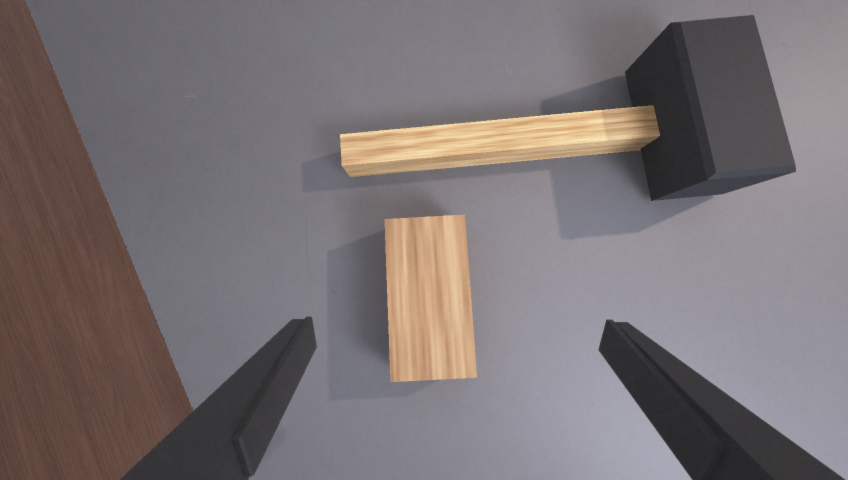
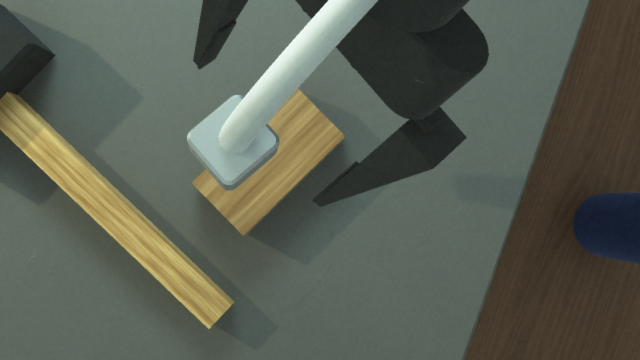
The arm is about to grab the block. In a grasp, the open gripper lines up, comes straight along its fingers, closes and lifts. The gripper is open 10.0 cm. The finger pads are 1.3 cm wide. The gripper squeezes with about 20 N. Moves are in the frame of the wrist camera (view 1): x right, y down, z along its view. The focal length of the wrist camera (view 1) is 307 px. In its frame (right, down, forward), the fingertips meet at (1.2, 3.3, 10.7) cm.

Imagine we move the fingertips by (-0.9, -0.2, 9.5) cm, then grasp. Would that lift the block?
Yes.
